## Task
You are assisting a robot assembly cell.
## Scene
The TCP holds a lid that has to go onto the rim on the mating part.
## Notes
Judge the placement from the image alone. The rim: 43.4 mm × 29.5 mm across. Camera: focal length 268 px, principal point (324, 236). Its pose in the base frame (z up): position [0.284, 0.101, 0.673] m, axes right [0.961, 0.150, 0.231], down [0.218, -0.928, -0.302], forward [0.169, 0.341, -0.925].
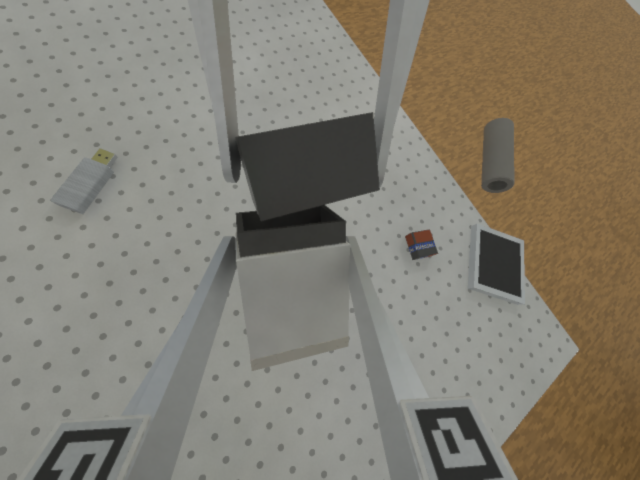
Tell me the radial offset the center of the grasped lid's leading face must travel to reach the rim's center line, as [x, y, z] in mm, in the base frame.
[-10.2, -3.9, 0.1]

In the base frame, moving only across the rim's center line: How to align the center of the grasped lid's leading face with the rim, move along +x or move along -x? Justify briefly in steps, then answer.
Move right ≈ -10.7 mm, along [0.96, 0.22, 0.16]
Move to the far side ≈ -2.3 mm, along [-0.02, 0.63, -0.77]
x: -10.7 × 0.96 + -2.3 × -0.02 = -10.2 mm
Answer: -x

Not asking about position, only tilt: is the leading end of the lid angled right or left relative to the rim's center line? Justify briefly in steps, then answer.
Leading end at (311, 196)
20 mm back along its center line: (302, 149)
If it were straight, that would be at (309, 148)
The difference has a component of 7.5 px left
At about 2.43 px/mm, that's 7.5 / 2.43 = 3.1 mm
Its tail end leans asin(3.1 / 20) = 9° that way, so its leading end points right
Answer: right

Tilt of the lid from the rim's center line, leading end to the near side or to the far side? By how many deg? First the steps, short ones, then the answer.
If it were straight, the lid would be seen about 77° from end-on
It's seen about 76° from end-on
Its tail end leans 77 - 76 = 1° to the near side, so its leading end points to the far side
Answer: 1 degree to the far side

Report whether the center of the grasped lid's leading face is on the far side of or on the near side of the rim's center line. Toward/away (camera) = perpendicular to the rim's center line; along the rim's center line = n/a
far side

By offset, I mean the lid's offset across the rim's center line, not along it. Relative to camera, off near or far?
Far

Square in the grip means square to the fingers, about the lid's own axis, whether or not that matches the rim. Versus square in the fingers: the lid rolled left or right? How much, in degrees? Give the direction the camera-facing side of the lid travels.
16 degrees right

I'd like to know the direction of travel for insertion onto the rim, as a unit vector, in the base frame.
[0.28, -0.74, -0.61]

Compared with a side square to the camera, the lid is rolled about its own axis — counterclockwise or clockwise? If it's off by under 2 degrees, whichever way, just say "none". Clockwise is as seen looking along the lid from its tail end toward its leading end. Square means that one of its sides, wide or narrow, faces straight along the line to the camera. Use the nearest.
counterclockwise

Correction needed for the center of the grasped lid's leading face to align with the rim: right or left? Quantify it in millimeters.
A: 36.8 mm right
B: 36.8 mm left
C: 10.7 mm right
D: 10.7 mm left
D

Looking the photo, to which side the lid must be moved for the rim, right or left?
Left
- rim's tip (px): (287, 216)
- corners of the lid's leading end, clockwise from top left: (252, 201), (346, 179), (379, 190), (260, 221)
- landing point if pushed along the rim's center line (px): (311, 214)
